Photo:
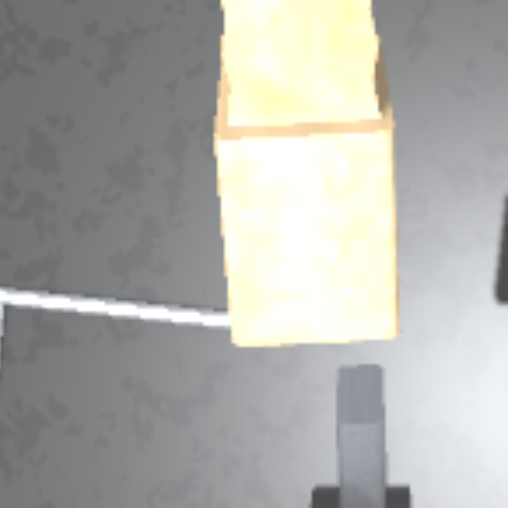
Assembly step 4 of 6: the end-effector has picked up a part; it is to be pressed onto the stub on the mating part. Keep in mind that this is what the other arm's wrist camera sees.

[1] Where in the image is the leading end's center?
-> (314, 282)
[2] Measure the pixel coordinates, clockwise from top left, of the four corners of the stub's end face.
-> (338, 365), (383, 364), (383, 422), (335, 423)
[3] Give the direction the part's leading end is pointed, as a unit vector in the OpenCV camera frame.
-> [0.05, 0.92, 0.40]
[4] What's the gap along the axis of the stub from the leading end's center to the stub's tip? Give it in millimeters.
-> 13.8 mm
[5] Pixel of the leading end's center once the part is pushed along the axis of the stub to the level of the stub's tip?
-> (322, 409)
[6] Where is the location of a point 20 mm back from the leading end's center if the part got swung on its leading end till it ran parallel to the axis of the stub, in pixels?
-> (303, 78)
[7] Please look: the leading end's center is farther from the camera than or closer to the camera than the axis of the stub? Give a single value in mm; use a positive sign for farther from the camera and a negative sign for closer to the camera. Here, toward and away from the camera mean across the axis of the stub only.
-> -2.1
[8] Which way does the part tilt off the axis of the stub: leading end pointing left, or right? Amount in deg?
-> 0°
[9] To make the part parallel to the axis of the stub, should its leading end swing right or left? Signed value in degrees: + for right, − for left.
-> 0
